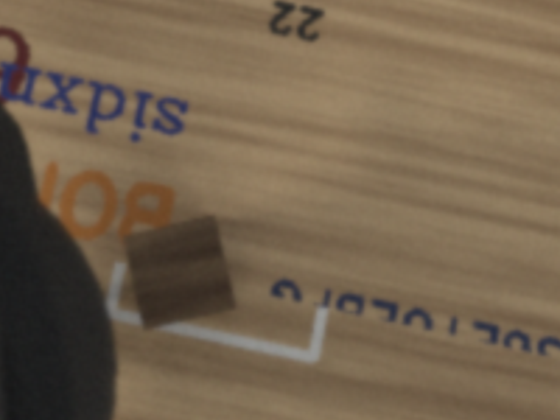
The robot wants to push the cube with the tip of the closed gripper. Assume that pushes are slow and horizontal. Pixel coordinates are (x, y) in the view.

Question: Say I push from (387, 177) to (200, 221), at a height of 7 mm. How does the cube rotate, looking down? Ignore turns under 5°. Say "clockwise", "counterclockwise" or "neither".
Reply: counterclockwise
